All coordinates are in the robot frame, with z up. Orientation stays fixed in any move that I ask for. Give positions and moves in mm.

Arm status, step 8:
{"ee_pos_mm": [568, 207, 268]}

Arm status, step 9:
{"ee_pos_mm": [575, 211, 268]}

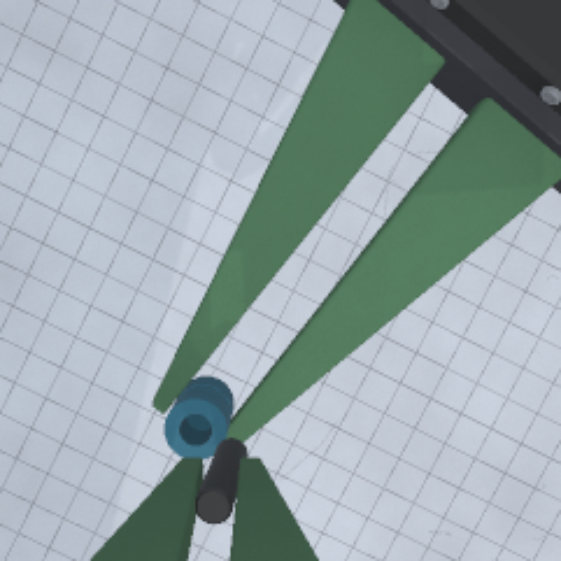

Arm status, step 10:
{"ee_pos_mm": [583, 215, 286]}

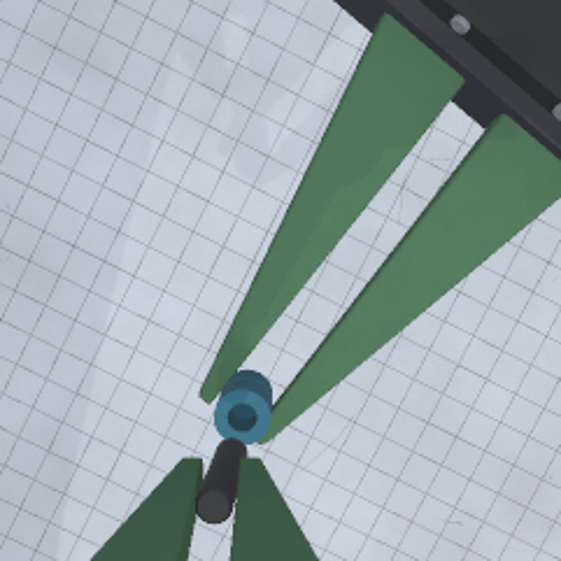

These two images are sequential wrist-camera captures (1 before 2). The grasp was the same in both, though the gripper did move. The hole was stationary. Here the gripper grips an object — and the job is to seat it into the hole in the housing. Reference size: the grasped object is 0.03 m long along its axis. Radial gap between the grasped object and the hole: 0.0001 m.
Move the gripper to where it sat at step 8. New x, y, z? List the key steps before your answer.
Now at [583, 215, 286]
Move by [-15, -8, -18]
x: 583 - 15 = 568
y: 215 - 8 = 207
z: 286 - 18 = 268
=> [568, 207, 268]

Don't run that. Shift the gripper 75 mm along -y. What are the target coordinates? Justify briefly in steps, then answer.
Now at [583, 215, 286]
Move by [0, -75, 0]
x: 583 + 0 = 583
y: 215 - 75 = 140
z: 286 + 0 = 286
=> [583, 140, 286]
